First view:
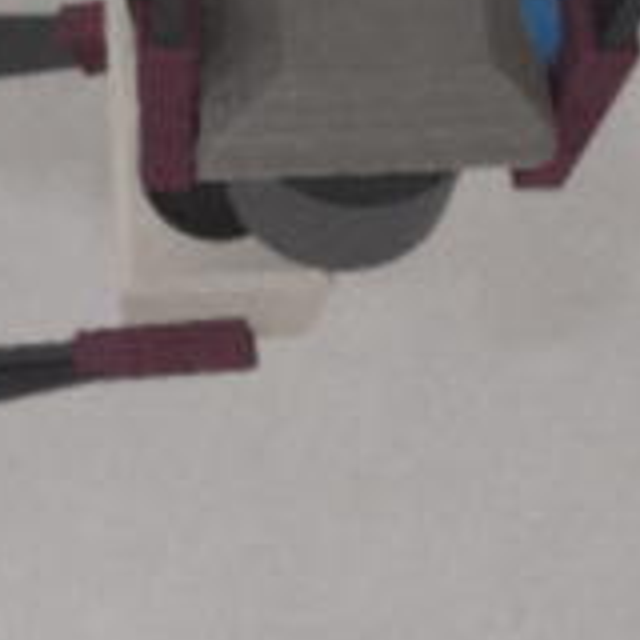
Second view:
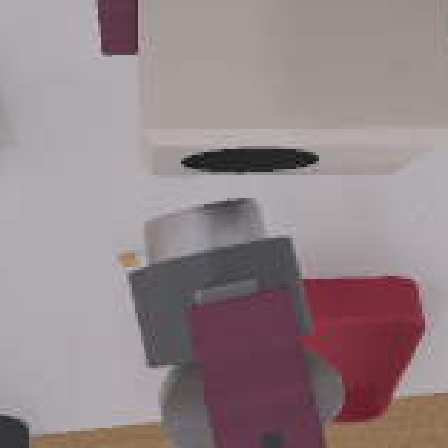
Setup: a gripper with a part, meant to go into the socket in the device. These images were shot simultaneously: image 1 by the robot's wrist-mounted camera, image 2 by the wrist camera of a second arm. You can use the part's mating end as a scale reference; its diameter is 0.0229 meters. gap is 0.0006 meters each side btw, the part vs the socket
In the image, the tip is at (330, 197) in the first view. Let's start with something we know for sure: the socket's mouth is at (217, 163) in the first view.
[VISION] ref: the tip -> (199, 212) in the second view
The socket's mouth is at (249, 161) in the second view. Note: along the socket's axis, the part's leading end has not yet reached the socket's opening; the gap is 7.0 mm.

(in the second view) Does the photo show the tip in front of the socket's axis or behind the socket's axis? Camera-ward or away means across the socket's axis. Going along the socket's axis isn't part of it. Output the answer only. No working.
behind
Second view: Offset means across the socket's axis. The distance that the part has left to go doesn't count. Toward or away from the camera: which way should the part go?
Toward the camera
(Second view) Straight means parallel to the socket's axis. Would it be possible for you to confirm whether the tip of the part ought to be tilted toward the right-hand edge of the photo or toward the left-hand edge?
It ought to be tilted toward the right-hand edge.
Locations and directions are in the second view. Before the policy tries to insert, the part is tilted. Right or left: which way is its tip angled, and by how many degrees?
Left, 11.9 degrees
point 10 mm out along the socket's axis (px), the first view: (221, 140)
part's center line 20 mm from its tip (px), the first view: (349, 121)
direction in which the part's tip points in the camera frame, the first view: [-0.02, 0.28, 0.96]
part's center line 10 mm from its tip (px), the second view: (211, 263)
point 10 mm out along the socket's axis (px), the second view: (250, 218)
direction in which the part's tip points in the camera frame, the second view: [-0.22, -0.97, 0.09]
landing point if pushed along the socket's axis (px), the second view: (198, 176)
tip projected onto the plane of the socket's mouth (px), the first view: (323, 211)
